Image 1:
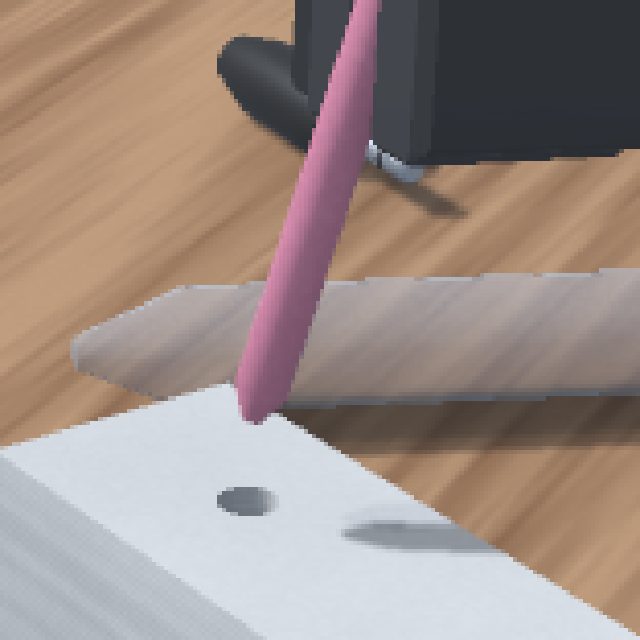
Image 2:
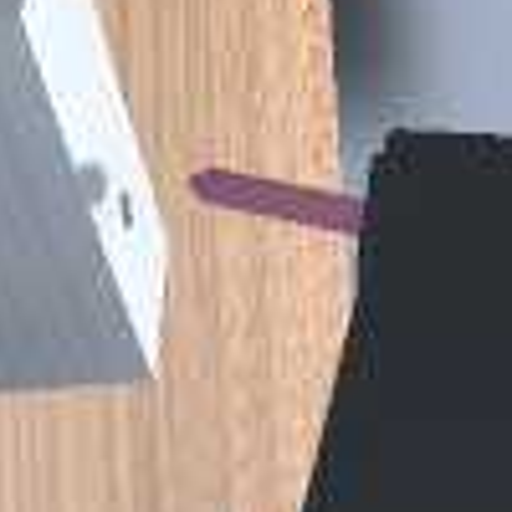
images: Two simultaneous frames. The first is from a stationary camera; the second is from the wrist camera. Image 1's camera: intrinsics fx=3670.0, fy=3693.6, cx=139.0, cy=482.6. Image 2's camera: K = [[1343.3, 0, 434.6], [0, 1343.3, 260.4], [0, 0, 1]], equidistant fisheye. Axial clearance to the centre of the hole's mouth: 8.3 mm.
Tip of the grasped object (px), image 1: (251,421)
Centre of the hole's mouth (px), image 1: (248,501)
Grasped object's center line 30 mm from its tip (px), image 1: (370,47)
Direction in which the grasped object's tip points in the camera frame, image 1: [-0.29, 0.93, 0.20]
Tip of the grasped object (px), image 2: (191,181)
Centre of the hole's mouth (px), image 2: (126,210)
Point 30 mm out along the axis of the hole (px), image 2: (376,184)
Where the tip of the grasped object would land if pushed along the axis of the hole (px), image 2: (123,188)
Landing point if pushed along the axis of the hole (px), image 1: (247,516)
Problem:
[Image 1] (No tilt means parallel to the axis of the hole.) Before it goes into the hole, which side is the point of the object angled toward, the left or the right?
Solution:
It's angled toward the left.
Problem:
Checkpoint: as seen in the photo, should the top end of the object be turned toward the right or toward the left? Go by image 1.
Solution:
left
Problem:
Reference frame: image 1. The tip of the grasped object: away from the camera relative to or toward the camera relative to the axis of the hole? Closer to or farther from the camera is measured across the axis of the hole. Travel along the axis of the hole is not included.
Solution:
Toward
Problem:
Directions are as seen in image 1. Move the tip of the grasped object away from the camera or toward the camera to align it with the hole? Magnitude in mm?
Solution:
Away, 2.6 mm
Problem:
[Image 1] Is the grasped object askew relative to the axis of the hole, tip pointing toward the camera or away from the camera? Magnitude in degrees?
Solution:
Toward, 15°
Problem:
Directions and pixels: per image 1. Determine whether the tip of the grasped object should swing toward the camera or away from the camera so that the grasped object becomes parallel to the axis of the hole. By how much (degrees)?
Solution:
Away, 15°
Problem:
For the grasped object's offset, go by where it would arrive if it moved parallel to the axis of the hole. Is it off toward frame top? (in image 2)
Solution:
Yes
